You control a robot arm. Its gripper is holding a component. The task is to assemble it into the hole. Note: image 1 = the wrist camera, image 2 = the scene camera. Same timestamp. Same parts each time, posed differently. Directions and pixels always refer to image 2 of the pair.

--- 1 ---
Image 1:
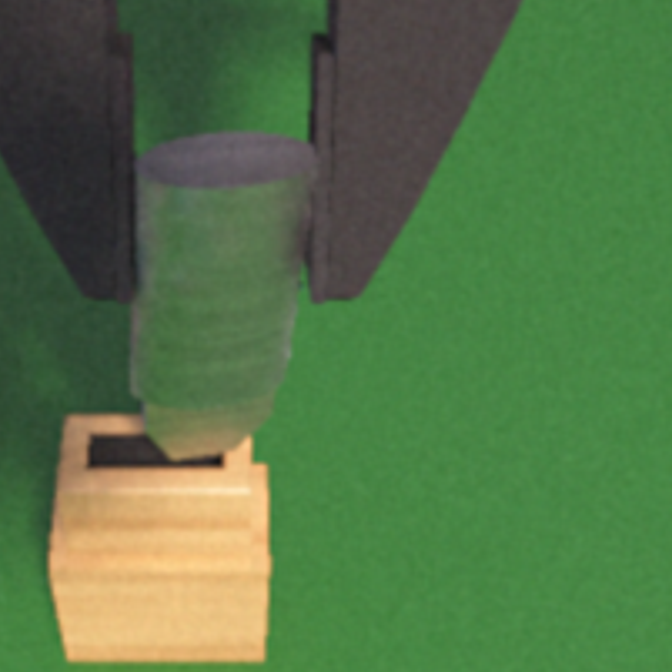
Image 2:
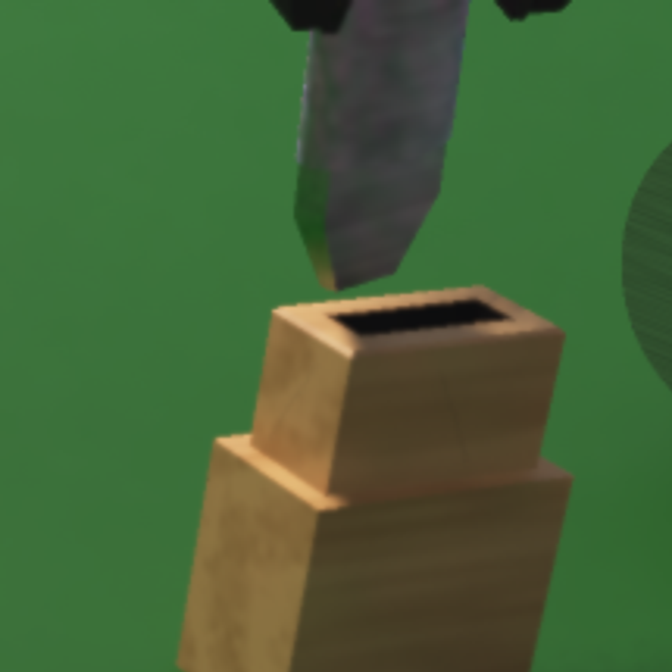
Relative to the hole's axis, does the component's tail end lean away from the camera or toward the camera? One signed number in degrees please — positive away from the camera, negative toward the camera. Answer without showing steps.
-2

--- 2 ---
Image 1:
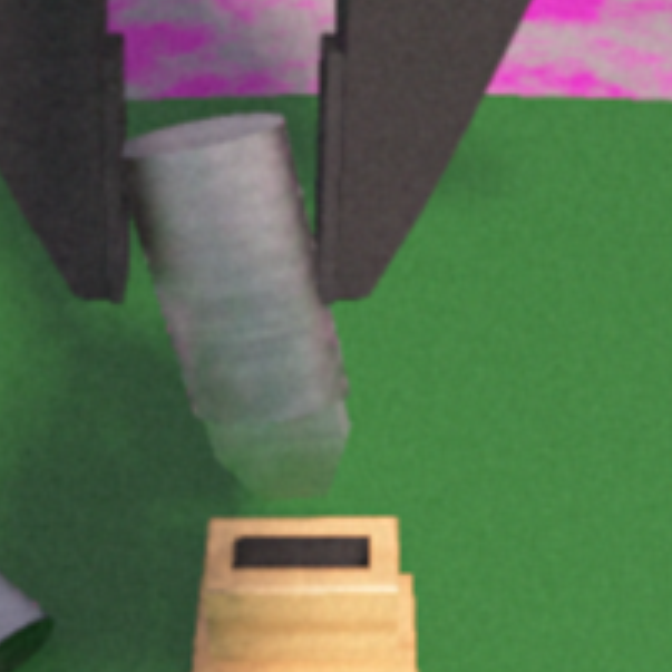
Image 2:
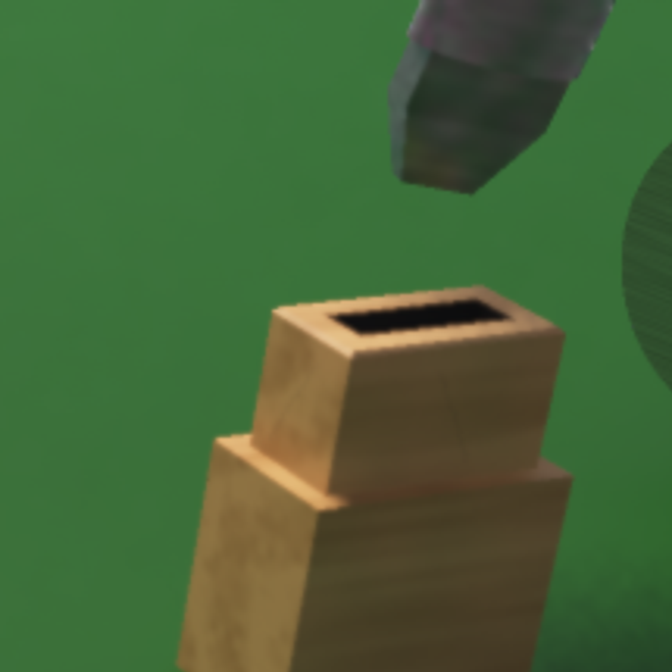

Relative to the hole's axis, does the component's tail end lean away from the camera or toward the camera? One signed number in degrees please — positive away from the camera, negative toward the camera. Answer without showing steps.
0

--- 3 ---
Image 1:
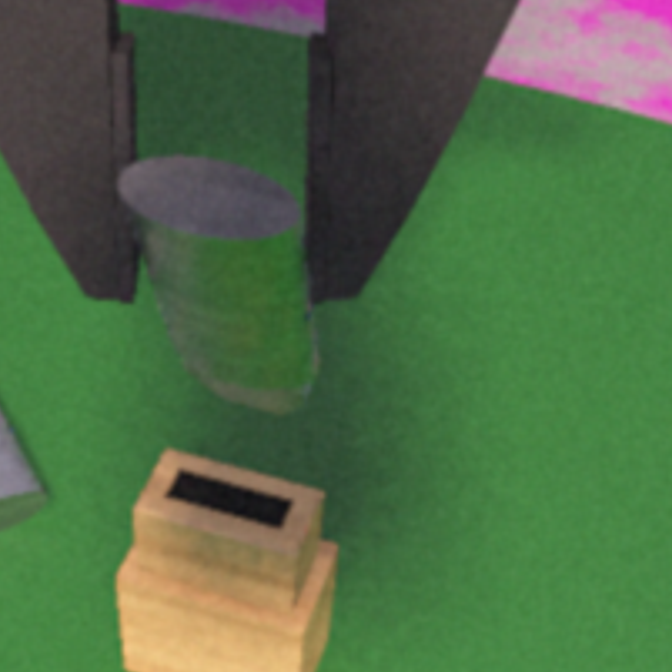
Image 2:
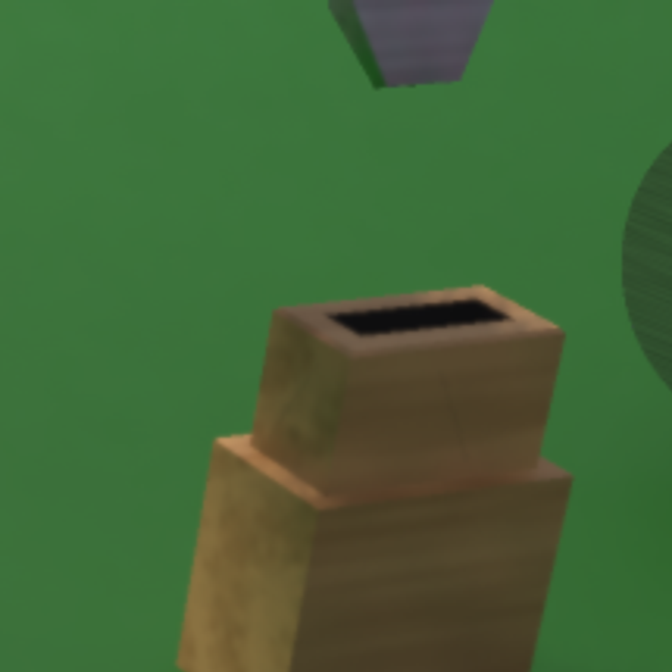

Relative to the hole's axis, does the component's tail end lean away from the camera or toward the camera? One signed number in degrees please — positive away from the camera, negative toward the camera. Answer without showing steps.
+17

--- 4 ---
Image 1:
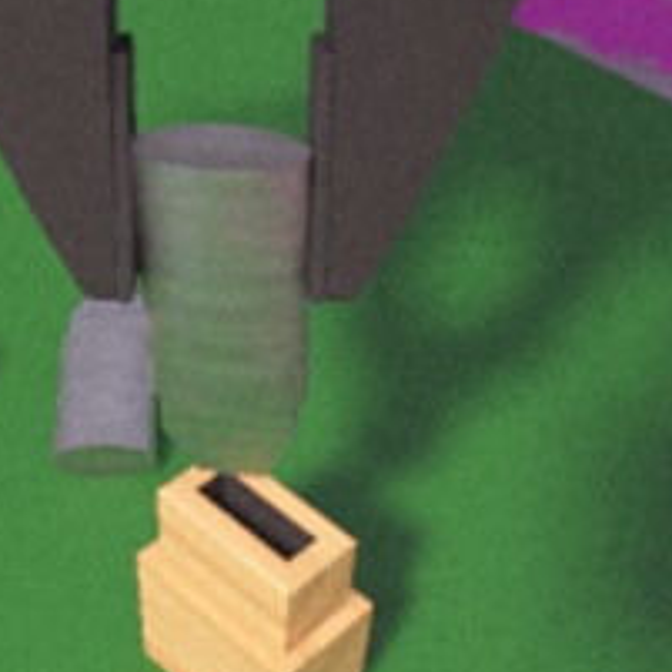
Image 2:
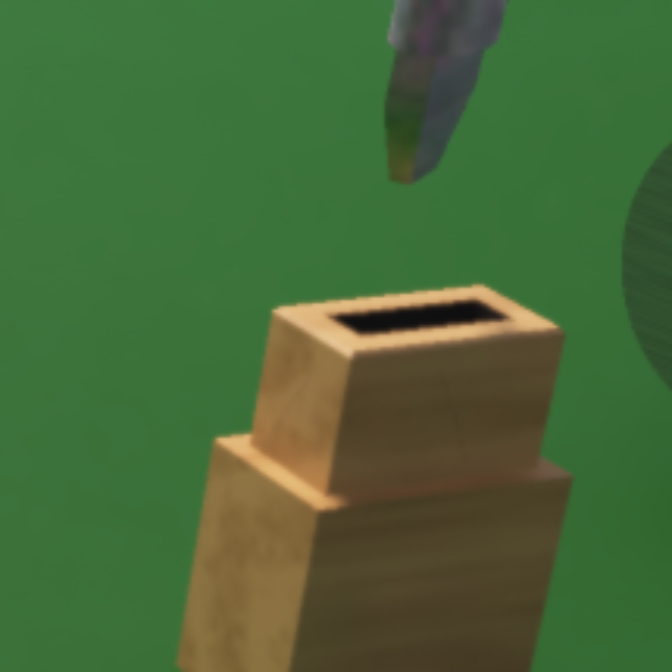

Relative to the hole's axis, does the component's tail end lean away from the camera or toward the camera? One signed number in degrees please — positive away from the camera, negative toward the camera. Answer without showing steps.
+2
